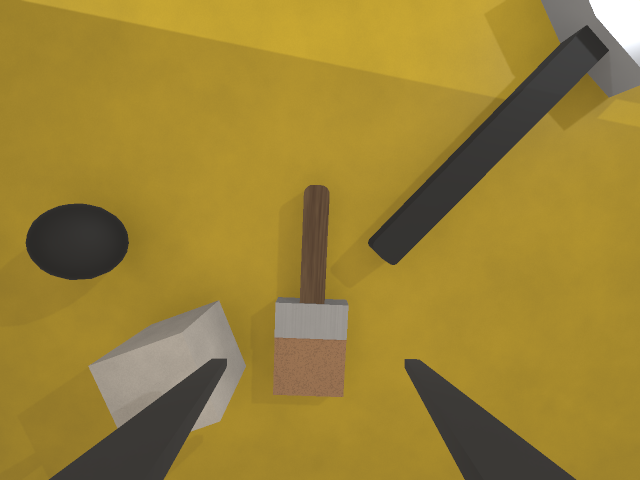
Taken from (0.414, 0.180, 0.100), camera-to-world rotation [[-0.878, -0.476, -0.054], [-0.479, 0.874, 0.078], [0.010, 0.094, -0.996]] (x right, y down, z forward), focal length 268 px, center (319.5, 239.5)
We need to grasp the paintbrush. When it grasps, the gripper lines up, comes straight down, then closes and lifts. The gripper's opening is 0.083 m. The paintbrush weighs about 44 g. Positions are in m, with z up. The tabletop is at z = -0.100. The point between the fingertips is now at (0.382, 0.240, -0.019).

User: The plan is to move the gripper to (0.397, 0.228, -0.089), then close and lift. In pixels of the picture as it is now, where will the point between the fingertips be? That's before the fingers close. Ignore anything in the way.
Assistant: (306, 284)

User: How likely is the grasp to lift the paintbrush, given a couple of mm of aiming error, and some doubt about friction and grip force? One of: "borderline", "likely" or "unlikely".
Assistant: borderline

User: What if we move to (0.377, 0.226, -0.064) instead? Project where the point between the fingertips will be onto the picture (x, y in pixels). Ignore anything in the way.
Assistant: (334, 308)

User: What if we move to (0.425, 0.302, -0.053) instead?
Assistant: (205, 384)

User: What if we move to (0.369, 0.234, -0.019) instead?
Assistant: (347, 363)

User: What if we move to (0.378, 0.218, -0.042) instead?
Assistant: (341, 309)

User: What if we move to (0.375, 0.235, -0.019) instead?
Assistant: (335, 359)

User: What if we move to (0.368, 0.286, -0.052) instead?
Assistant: (300, 405)
